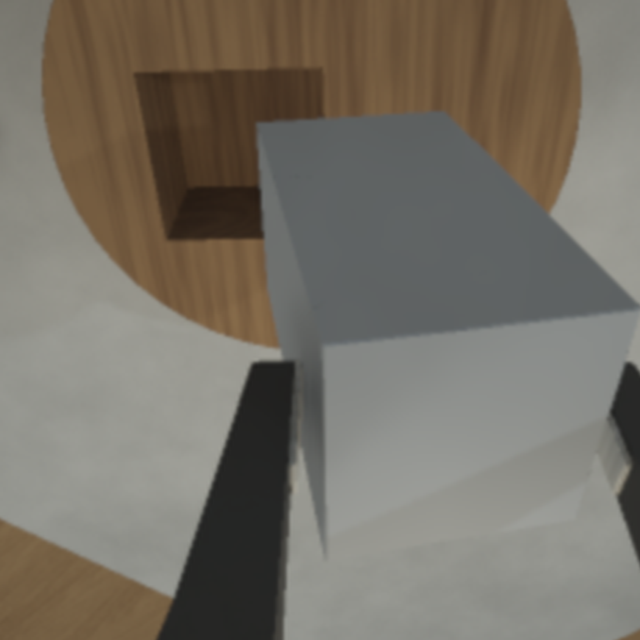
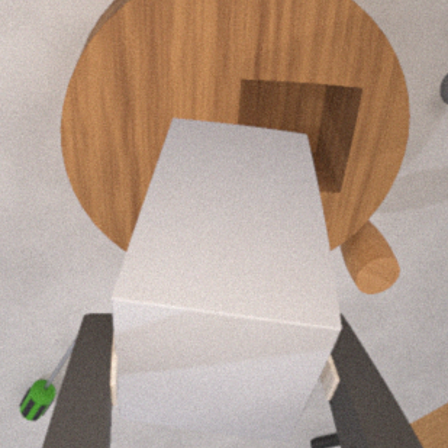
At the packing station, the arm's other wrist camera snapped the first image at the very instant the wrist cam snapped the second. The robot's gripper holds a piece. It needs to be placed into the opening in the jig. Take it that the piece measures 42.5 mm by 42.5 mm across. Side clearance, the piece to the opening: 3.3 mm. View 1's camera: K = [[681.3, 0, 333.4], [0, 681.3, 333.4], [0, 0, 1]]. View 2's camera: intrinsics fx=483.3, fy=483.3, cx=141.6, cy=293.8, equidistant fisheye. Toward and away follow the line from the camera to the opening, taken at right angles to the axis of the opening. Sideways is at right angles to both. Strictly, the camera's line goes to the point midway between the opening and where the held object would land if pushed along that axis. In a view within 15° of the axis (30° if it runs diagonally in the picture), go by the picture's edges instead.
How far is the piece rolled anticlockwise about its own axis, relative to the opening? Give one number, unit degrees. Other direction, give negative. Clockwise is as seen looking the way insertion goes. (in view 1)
-1
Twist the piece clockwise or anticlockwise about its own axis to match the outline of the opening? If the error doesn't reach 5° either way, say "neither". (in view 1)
neither
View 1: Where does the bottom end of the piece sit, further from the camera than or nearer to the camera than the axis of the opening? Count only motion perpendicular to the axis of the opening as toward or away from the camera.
nearer
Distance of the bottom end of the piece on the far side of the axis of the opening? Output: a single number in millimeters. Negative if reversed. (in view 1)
-7
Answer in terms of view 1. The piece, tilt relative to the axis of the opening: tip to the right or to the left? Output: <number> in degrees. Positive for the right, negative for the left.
-11
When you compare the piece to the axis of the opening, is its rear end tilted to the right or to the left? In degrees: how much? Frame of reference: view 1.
11° right
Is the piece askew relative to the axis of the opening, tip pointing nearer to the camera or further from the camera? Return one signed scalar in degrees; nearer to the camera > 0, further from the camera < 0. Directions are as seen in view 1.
-2
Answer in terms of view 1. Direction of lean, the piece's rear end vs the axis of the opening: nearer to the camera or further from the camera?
nearer
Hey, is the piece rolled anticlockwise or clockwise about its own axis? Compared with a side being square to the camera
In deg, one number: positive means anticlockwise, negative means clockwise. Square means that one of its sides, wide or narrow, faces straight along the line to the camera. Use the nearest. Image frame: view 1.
-25
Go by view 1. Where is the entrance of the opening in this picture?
(238, 160)
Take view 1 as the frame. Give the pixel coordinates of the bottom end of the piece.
(350, 204)
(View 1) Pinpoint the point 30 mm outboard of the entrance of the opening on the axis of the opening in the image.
(224, 208)
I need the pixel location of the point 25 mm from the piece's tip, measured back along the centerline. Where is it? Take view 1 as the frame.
(375, 255)
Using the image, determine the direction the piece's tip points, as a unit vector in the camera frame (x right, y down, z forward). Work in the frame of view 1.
[-0.19, -0.58, 0.80]
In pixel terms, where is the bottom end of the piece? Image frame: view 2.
(233, 181)
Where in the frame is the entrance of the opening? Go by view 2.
(296, 139)
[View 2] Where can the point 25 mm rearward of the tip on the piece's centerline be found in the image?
(230, 224)
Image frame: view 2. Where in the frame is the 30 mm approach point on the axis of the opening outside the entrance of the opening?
(318, 177)
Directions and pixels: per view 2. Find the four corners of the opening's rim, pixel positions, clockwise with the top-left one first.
(241, 79), (363, 87), (340, 192), (231, 190)
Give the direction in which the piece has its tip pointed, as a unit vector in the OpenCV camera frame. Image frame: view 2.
[0.19, -0.69, 0.70]
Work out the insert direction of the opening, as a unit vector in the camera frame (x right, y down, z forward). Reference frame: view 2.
[0.00, -0.69, 0.72]
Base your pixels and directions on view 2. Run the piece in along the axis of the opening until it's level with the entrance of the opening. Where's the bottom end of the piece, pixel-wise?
(220, 140)
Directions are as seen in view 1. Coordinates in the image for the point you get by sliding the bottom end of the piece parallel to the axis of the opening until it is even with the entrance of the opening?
(348, 153)
